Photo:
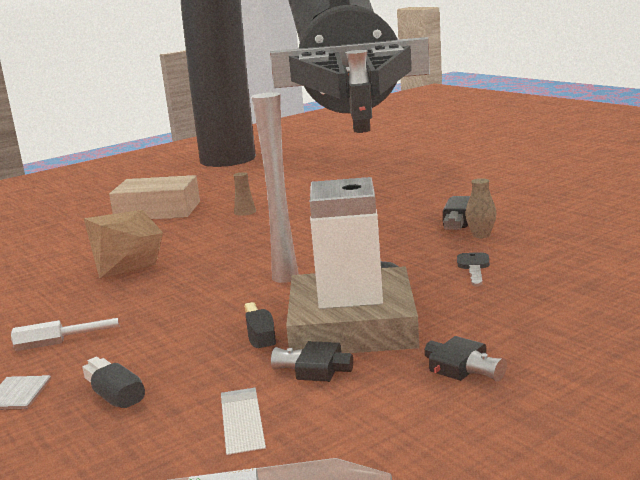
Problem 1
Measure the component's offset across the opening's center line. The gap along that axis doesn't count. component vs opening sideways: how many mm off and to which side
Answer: 7 mm, right
